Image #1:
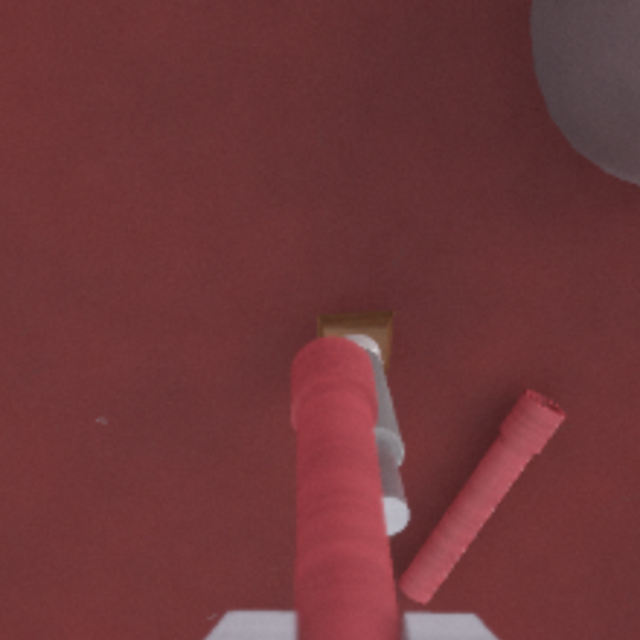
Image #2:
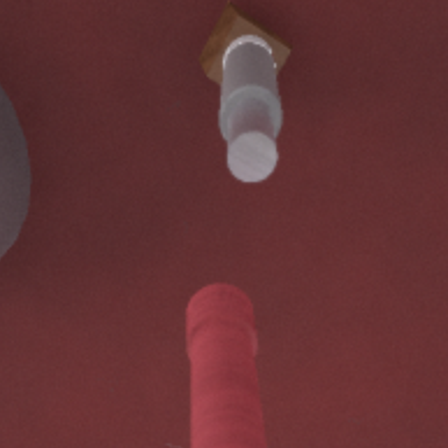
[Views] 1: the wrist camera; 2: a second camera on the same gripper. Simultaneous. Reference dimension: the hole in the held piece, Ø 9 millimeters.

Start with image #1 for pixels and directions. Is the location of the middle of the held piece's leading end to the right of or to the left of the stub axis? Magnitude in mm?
Left, 5.0 mm
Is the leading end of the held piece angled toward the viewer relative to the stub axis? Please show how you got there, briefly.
If it were straight, the held piece would be seen about 25° from end-on
It's seen about 29° from end-on
Its back end leans 29 - 25 = 4° away from the viewer, so its leading end points toward the viewer
Answer: Yes
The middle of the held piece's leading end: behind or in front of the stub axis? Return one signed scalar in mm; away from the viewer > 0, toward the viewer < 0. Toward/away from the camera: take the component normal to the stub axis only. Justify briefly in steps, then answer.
Image #1: leading end at (331,372), stub at (385,516)
Image #2: leading end at (219,313), stub at (252,157)
Let g be the gap along the axis, d the offset away from image #1's camera, and s the offset to the right in image #1
s ≈ -5.0 mm
In image #1 it looks -24.9 mm out along the axis: 0.58 g + 0.81 d + 0.02 s = -24.9
In image #2 it looks 28.9 mm out along the axis: 0.31 g - 0.87 d - 0.38 s = 28.9
Solving: g = 0.4 mm, d = -30.9 mm
Answer: -30.9
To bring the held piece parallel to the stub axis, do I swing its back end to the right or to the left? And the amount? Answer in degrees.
Right, 2°
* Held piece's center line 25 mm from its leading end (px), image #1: (337,459)
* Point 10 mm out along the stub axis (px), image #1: (391,549)
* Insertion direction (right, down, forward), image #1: [-0.01, -0.54, 0.84]
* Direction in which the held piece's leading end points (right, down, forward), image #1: [0.01, -0.59, 0.80]
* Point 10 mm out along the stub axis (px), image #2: (252,178)
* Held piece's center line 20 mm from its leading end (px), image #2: (223,366)
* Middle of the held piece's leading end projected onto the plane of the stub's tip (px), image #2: (219,311)
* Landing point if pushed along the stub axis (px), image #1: (331,370)
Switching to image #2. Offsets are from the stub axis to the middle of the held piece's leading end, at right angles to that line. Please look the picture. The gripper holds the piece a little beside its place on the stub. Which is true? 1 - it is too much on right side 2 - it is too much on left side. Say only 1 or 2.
2
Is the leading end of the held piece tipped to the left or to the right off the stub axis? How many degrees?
Left, 3°
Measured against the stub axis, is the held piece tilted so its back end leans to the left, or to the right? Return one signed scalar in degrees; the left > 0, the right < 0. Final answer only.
-3
